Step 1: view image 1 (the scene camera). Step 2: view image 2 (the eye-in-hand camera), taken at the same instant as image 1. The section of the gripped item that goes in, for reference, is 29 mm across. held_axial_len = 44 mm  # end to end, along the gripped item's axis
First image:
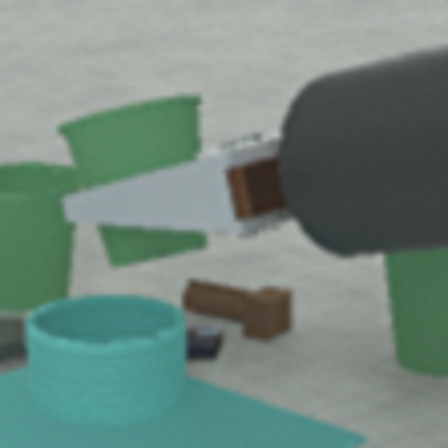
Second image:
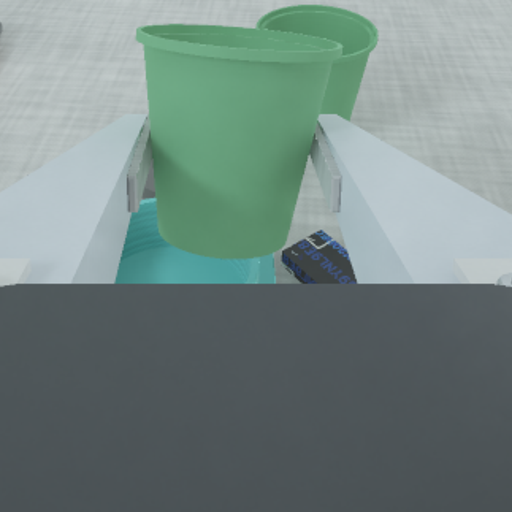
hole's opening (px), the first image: [105, 318]
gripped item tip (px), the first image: [160, 258]
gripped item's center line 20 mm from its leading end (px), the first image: [145, 191]
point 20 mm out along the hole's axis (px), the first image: [103, 253]
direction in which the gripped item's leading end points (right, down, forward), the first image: [0.21, 0.98, 0.00]
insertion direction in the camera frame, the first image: [0.06, 0.94, 0.33]
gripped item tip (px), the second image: [222, 231]
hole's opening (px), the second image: [165, 256]
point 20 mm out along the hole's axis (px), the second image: [162, 195]
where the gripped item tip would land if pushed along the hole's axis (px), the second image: [222, 284]
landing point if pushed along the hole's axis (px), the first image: [161, 313]
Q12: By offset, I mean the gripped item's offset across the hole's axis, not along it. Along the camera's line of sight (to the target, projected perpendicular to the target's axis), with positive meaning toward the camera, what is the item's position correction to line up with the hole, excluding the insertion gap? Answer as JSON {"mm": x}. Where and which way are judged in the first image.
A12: {"mm": 2.9}
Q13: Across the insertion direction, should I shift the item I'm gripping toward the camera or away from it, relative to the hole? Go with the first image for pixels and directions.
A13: I should shift it toward the camera.
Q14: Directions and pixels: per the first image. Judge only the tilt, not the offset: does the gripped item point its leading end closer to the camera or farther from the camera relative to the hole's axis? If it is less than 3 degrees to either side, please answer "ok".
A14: closer
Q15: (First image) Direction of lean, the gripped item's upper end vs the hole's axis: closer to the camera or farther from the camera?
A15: farther
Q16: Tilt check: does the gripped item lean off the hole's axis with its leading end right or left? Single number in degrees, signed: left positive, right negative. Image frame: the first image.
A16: -10
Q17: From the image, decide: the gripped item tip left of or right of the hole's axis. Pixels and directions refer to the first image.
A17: right
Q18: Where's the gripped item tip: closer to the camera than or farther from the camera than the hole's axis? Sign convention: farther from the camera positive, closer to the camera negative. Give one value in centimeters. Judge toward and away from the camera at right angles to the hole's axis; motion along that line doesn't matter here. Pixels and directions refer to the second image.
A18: -0.98
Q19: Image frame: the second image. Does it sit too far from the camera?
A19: No.
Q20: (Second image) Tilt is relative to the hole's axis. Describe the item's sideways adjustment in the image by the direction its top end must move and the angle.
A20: Left, 6°
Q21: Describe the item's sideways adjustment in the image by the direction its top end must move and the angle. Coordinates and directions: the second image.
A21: Left, 6°
